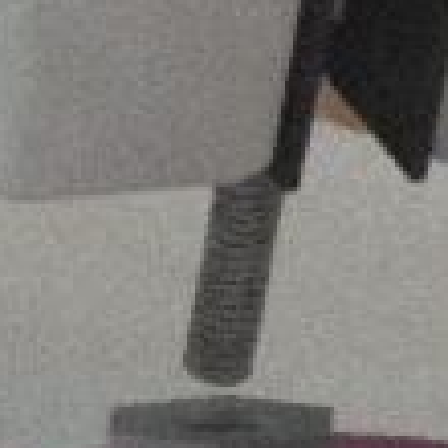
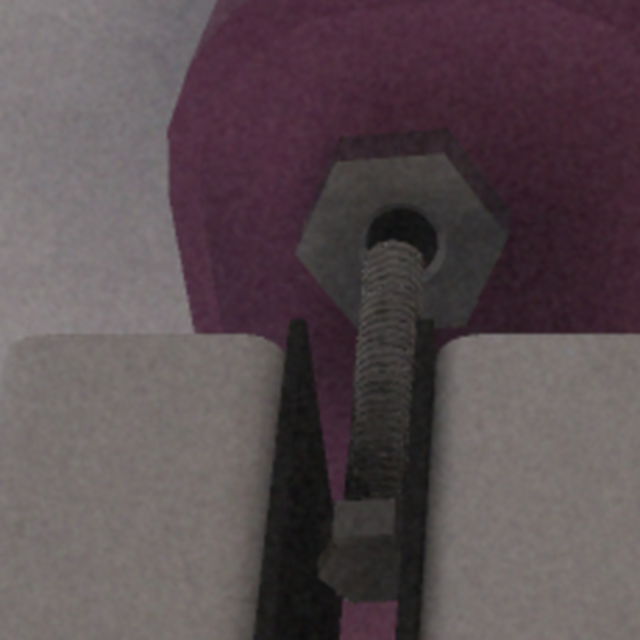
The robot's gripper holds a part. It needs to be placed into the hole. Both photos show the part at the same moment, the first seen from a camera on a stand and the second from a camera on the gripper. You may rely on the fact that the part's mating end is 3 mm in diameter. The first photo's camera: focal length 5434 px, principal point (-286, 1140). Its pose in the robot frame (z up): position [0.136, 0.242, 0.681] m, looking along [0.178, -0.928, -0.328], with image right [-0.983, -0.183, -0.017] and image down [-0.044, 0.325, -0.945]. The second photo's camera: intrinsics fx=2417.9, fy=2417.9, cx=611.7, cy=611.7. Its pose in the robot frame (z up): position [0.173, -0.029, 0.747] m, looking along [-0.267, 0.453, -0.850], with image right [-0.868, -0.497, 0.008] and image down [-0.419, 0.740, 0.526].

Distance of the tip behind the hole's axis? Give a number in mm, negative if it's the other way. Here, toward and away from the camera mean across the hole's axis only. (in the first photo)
0
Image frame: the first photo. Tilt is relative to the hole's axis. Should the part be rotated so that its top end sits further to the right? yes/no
no
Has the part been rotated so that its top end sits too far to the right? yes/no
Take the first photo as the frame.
yes
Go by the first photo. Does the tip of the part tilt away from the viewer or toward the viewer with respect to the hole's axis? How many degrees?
19 degrees away
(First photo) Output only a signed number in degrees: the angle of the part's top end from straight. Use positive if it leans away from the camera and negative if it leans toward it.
-19
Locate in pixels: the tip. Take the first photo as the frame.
(216, 369)
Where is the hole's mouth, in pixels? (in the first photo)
(221, 419)
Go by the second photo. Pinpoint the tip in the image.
(394, 261)
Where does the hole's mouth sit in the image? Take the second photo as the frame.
(401, 245)
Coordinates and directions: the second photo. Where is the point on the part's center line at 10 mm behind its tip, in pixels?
(382, 412)
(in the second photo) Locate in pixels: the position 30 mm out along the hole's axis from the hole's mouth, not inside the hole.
(351, 547)
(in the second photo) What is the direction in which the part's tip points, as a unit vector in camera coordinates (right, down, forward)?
[0.00, -0.80, 0.61]
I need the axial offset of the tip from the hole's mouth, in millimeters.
2
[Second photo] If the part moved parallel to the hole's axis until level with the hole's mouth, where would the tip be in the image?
(397, 244)
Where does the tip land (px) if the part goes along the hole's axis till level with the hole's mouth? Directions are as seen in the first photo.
(216, 419)
